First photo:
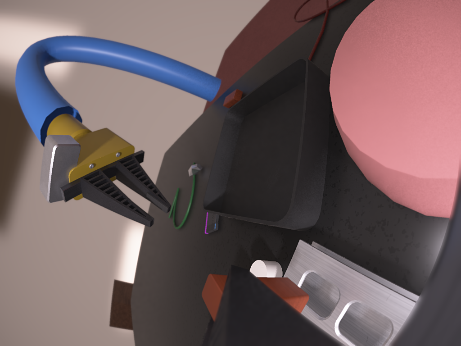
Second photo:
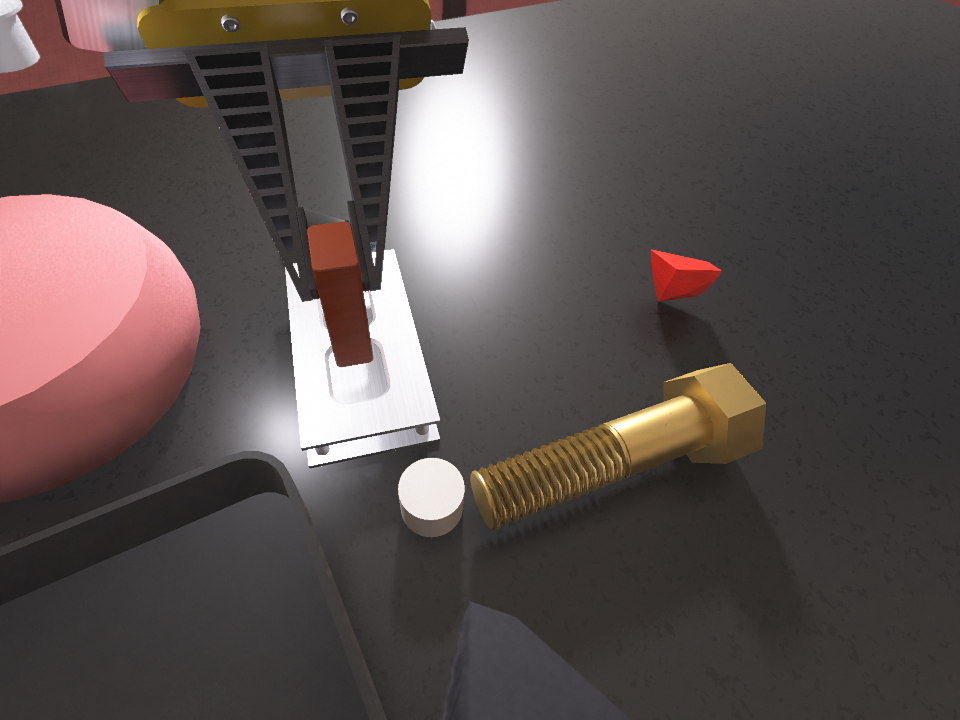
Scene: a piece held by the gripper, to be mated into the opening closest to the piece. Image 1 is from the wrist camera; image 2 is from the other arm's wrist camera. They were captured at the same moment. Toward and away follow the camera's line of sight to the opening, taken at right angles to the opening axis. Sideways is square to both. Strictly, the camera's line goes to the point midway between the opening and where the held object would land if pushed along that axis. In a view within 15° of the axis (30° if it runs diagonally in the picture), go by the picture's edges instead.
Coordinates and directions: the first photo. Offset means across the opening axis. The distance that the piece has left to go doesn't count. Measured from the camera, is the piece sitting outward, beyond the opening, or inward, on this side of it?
Outward
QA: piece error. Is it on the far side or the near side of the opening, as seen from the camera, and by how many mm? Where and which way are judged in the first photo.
Far side, 1.4 mm
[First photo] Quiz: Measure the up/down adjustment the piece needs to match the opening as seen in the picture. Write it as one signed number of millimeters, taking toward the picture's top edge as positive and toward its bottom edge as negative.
-1.1 mm
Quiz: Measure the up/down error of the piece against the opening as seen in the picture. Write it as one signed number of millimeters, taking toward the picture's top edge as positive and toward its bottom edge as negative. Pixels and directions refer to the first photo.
+1.1 mm
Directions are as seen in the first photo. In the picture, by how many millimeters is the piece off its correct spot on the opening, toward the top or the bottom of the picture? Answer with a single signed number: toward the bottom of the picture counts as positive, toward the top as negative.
-1.1 mm
